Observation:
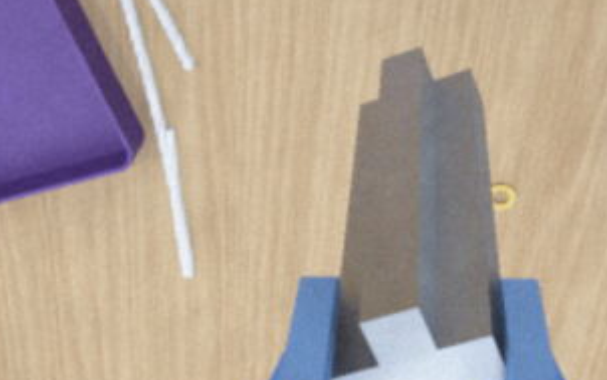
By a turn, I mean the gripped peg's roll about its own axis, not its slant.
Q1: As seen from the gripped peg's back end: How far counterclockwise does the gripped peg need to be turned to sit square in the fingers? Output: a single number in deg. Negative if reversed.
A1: -20

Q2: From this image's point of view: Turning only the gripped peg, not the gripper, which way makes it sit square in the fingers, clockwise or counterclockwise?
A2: Clockwise

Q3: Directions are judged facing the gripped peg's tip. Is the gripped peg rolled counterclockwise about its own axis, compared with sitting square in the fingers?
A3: No
